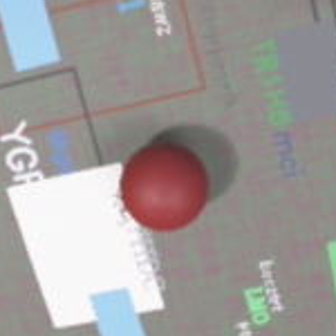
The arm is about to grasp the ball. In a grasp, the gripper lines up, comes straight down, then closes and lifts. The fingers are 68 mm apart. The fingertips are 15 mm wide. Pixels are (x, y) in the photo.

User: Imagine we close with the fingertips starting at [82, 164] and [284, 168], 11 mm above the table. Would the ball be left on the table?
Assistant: No
